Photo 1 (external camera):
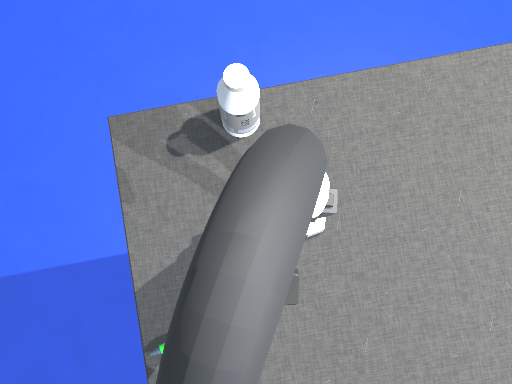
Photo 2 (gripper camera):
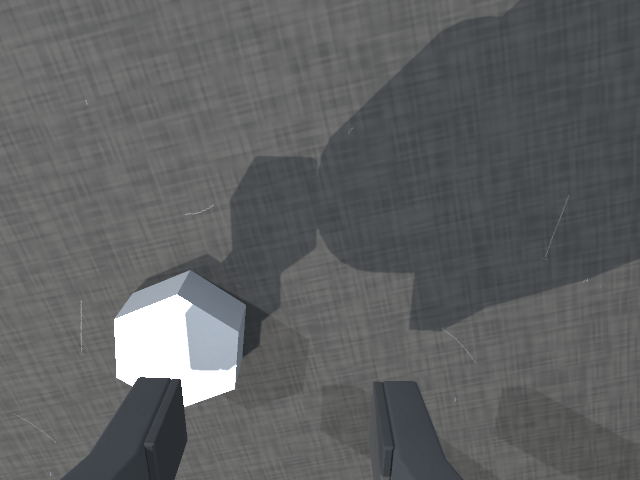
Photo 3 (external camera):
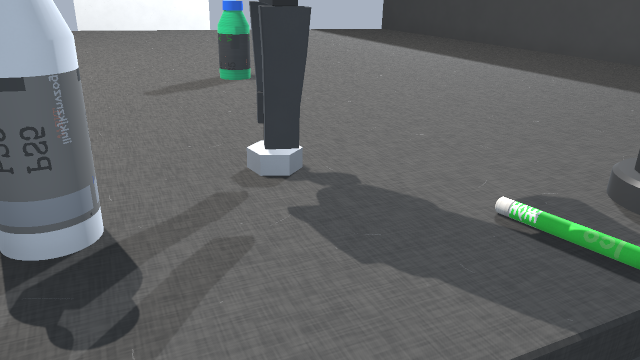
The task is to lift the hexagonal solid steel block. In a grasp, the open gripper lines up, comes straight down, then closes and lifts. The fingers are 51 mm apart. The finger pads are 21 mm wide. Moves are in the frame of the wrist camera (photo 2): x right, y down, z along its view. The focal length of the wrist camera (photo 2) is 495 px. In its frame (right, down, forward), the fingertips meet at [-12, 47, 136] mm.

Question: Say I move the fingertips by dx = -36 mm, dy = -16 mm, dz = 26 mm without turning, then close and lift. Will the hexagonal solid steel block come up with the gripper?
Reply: Yes.

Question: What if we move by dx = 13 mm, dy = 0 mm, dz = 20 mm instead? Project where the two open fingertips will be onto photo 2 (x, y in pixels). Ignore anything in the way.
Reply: [245, 386] and [407, 389]

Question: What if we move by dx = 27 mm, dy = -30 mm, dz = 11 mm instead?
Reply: [286, 294] and [458, 296]
